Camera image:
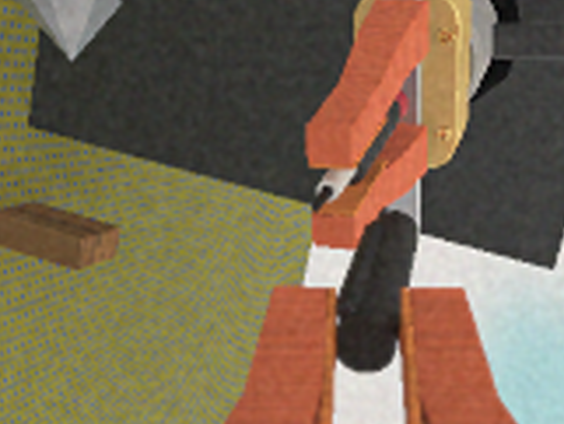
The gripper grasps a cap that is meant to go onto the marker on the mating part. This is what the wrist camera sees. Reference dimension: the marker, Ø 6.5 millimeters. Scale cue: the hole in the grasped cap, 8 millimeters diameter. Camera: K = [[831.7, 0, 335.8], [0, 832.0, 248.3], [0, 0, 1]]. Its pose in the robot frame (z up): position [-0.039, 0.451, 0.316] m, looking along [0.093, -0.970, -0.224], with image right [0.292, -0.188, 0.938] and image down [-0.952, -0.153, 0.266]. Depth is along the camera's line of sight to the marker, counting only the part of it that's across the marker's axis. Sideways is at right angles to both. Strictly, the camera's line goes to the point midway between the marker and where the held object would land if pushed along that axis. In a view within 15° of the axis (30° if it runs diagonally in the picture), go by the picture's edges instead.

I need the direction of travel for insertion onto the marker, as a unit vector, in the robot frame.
[0.62, -0.79, -0.04]
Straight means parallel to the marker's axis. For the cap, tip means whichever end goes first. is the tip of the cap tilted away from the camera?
yes
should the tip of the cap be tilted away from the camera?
no
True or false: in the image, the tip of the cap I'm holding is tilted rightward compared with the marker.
False
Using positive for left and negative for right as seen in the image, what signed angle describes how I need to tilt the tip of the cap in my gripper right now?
-2°
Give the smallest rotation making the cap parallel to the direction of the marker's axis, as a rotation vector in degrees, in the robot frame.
[-5, -4, 10]
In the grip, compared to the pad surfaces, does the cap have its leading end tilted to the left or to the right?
right
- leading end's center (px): [395, 232]
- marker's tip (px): [315, 208]
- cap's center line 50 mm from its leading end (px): [369, 325]
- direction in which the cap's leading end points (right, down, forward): [0.16, -0.35, 0.93]
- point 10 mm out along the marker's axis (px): [302, 226]
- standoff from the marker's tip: 6.0 mm
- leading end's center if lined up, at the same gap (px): [307, 219]
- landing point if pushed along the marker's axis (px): [401, 221]
